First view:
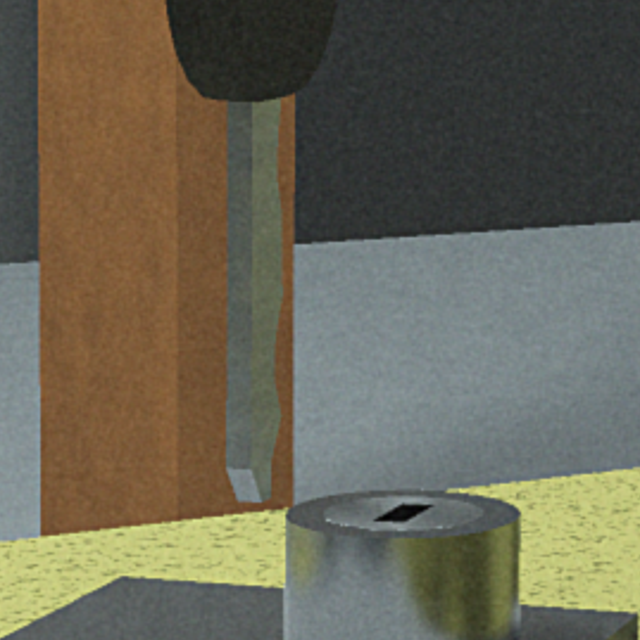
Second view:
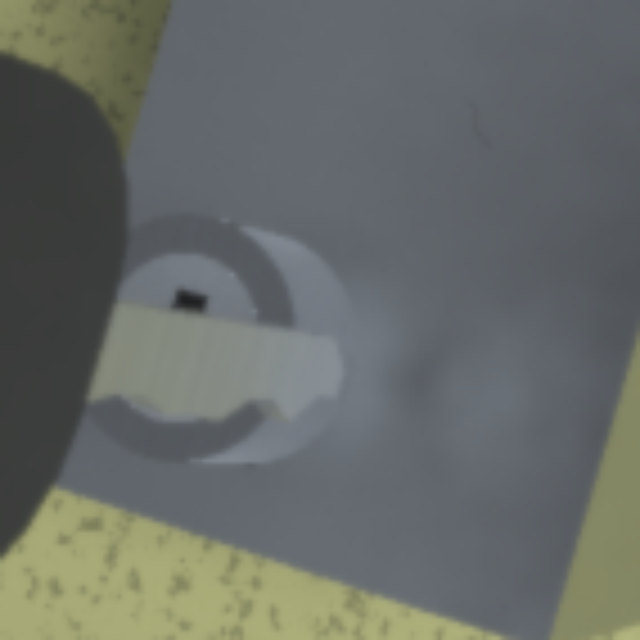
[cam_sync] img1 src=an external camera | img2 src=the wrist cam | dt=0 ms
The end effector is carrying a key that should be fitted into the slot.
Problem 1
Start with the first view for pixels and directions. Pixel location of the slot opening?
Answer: (403, 513)

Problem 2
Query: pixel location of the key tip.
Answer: (254, 499)

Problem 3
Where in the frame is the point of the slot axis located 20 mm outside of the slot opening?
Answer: (405, 258)

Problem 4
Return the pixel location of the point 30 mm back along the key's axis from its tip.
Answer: (255, 118)

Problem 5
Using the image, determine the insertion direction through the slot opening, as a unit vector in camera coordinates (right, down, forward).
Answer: [-0.02, 0.99, 0.12]

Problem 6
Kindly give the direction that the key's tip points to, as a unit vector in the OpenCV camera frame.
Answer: [-0.03, 0.99, 0.11]

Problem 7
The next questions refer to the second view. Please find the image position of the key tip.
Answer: (327, 380)

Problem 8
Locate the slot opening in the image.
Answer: (180, 337)

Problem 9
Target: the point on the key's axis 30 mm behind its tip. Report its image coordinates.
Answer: (91, 354)

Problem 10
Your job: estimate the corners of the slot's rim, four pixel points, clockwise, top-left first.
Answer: (177, 287), (209, 296), (182, 388), (150, 378)

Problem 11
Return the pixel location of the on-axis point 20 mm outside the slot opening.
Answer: (14, 313)

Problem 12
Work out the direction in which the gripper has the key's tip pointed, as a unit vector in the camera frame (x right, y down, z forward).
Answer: [0.18, 0.06, 0.98]

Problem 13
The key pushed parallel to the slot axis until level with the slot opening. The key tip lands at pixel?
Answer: (330, 380)

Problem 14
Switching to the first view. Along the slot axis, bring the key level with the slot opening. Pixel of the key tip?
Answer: (254, 504)

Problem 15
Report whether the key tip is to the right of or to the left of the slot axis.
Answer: Left

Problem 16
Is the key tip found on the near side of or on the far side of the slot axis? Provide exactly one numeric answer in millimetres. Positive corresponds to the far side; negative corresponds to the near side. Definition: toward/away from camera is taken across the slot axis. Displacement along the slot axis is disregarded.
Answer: 4.1

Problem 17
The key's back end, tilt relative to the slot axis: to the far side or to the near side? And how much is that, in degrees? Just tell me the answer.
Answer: 0°

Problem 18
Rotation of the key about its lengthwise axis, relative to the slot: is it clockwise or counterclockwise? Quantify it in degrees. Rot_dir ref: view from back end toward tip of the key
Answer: 0°

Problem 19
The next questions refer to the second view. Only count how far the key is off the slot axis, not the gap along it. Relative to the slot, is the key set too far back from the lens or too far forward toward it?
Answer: Too far forward toward the lens, 12.0 mm.
